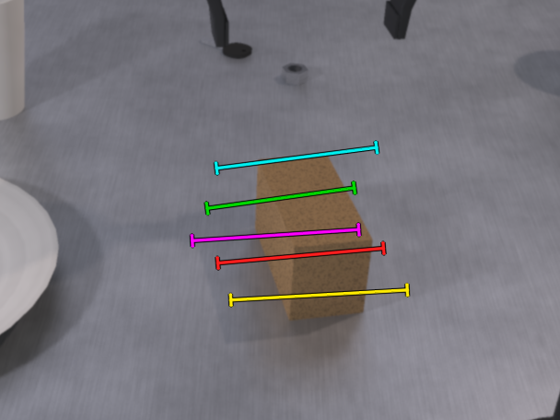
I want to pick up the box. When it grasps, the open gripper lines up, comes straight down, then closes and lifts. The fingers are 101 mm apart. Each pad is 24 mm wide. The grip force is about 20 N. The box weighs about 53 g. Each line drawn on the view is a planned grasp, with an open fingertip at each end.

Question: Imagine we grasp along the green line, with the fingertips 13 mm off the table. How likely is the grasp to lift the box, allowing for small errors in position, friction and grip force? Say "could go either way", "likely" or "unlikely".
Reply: unlikely
